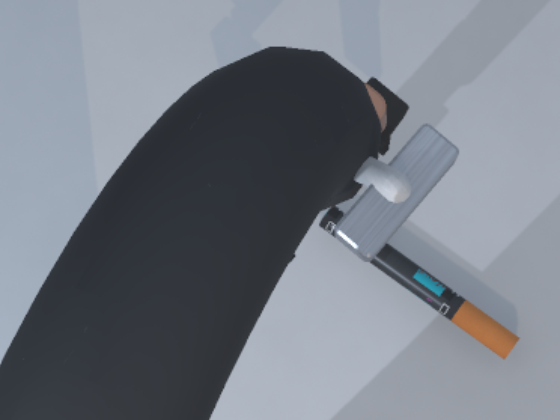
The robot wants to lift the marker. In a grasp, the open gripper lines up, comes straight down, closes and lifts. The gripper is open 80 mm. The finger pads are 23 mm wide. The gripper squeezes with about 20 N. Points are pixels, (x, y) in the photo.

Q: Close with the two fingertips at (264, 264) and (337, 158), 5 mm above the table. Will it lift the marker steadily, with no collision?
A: No.
